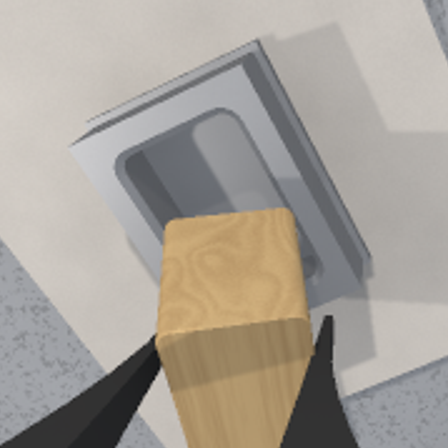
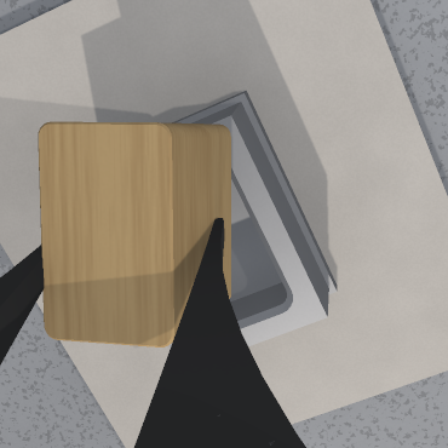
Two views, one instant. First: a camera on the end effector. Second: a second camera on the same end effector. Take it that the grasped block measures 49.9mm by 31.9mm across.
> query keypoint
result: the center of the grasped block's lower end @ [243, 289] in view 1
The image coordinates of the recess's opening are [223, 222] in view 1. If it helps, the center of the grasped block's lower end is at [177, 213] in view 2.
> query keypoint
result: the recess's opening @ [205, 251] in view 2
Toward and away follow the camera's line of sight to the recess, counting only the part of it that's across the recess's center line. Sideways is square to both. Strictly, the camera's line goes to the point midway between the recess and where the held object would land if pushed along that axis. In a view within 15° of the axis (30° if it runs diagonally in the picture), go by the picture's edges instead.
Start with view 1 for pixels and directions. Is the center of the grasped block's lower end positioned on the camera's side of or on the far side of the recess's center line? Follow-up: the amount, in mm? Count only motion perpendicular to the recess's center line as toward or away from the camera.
Far side, 12 mm
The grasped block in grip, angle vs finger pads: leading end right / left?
Left
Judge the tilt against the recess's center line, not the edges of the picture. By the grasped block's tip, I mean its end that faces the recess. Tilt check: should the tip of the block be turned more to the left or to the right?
right
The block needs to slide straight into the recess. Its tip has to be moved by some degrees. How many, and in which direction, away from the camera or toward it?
8 degrees, away from the camera.
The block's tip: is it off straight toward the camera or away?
Toward, by 8°.
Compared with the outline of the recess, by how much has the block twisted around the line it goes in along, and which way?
Clockwise, 22°.
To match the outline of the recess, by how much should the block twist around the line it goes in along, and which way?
Anticlockwise, 22°.
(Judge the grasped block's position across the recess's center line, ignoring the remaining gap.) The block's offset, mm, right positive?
12 mm
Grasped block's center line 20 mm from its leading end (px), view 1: [246, 339]
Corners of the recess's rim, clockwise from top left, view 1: [115, 163], [228, 110], [321, 275], [219, 319]
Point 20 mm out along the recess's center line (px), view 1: [208, 251]
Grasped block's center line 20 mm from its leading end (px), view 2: [146, 222]
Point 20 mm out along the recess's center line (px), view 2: [191, 280]
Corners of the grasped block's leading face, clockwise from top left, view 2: [124, 125], [229, 126], [230, 302], [127, 296]
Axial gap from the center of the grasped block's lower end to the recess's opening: 10 mm
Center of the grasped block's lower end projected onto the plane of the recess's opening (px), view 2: [184, 202]
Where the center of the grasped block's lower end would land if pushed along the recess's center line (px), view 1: [249, 273]
